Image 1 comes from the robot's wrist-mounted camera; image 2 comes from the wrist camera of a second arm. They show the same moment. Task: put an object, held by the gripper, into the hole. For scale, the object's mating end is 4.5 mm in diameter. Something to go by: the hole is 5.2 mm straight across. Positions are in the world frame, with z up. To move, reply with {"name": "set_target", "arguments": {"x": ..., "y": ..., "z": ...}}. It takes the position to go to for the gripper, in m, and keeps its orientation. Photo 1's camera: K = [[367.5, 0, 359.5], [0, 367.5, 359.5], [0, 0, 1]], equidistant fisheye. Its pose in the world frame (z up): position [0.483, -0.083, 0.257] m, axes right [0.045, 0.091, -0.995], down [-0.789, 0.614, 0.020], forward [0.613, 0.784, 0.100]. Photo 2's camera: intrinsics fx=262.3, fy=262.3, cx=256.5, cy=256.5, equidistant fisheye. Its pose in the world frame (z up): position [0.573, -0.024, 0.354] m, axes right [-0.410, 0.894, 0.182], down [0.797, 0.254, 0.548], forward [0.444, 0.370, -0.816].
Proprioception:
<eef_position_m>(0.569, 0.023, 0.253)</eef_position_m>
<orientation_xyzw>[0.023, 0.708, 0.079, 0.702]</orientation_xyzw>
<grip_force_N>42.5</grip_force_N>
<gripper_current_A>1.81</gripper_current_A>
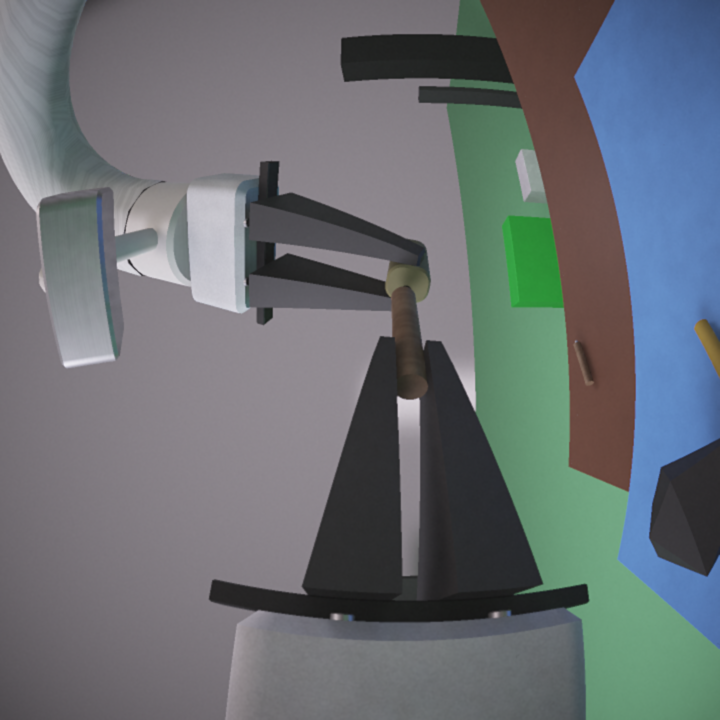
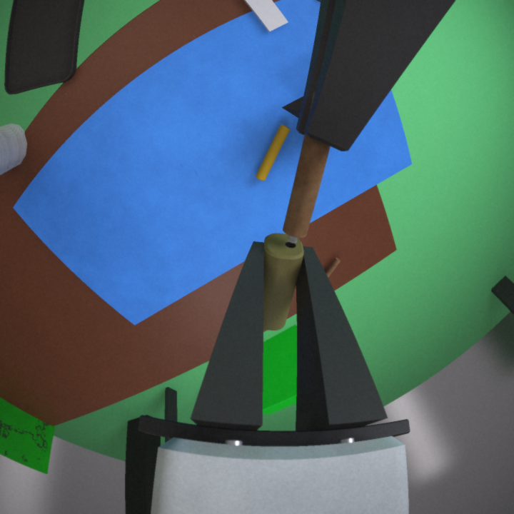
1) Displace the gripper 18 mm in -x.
{"name": "set_target", "arguments": {"x": 0.551, "y": 0.023, "z": 0.253}}
